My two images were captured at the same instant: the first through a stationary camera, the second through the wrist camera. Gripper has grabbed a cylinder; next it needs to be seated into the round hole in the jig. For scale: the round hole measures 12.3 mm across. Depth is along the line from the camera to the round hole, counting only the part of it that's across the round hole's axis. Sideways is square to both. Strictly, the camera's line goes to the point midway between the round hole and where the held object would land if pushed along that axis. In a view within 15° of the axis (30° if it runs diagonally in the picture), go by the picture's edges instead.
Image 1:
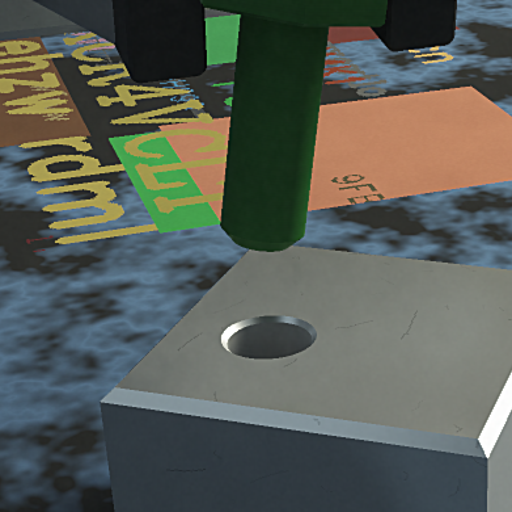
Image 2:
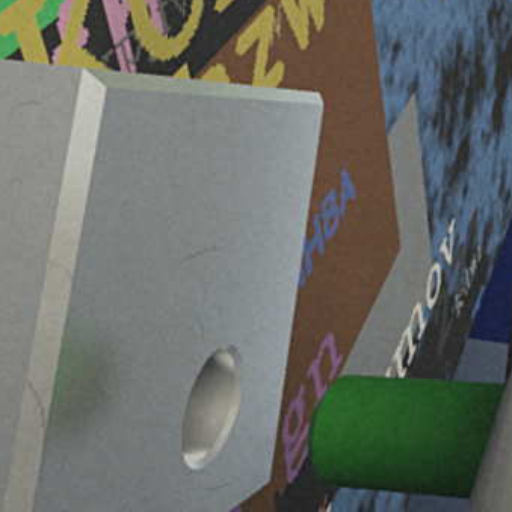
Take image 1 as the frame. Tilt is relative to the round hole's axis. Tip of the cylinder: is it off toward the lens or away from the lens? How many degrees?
Toward the lens, 6°
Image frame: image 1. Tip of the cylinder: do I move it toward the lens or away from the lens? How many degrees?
Away from the lens, 6°
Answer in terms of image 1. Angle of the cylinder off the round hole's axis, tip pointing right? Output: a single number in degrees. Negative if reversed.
-10
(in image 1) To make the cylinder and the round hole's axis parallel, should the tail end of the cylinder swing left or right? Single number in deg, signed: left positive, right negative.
+10
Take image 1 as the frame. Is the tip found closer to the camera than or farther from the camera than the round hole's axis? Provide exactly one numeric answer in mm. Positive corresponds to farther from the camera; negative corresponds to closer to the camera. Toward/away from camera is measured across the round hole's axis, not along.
+1
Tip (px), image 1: (261, 242)
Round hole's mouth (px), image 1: (269, 336)
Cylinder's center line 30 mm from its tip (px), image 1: (284, 27)
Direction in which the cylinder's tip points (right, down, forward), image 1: [-0.14, 0.92, 0.36]
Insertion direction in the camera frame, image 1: [0.01, 0.88, 0.47]
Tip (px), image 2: (326, 428)
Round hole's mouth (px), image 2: (214, 405)
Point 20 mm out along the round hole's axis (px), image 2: (373, 429)
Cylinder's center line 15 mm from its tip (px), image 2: (443, 436)
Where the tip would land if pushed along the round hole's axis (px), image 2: (211, 410)
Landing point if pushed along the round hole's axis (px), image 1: (267, 334)
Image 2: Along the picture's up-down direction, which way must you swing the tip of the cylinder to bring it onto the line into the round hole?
Upward
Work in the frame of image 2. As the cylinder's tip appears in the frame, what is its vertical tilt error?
Tip tilted down
